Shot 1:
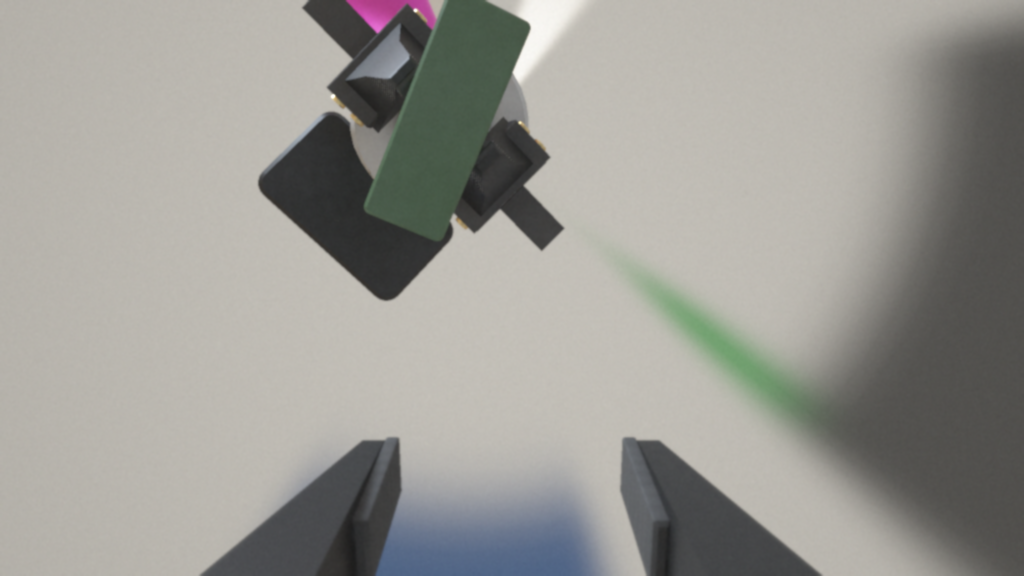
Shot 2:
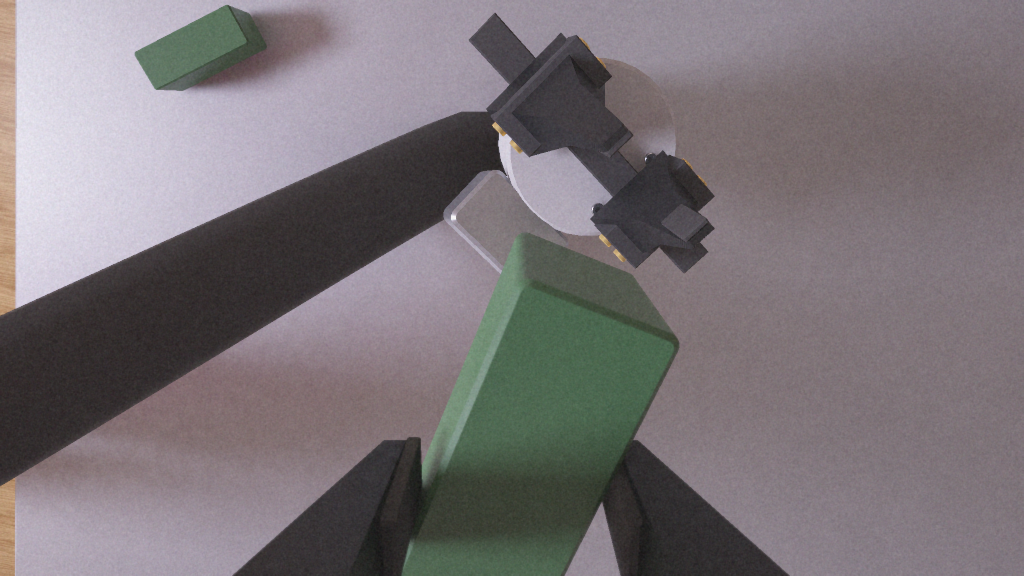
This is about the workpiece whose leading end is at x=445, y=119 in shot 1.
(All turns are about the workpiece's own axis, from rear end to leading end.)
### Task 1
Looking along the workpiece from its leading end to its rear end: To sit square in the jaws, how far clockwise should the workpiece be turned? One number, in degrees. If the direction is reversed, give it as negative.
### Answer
+22.0
